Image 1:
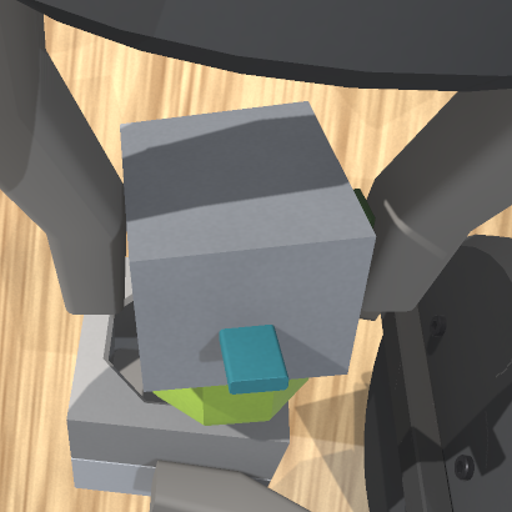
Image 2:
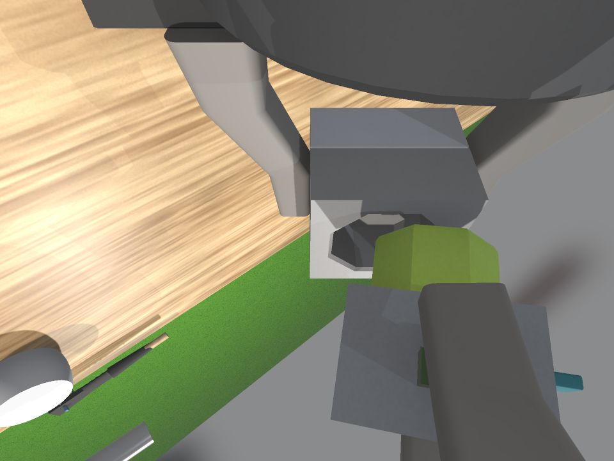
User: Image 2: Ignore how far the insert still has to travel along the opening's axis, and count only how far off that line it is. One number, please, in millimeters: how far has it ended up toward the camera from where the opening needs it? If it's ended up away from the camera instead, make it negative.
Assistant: +4.5 mm
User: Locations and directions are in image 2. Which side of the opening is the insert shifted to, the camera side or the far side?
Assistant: The camera side, 4.5 mm.
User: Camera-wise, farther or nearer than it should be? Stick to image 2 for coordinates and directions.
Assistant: Nearer
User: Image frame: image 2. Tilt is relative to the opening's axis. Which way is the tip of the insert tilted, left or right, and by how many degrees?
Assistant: Right, 12 degrees
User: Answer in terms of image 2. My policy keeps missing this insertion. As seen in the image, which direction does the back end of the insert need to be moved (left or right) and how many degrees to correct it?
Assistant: Right, 12 degrees
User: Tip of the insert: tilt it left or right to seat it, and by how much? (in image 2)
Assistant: Left by 12°
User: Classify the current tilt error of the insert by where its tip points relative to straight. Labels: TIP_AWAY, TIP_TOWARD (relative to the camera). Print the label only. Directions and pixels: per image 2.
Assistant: TIP_TOWARD
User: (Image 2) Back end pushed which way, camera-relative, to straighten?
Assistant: Toward the camera.
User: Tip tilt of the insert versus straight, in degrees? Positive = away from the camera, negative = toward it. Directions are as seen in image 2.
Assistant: -4°
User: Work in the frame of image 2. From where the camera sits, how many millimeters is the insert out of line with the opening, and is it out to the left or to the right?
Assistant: 11.9 mm, to the right
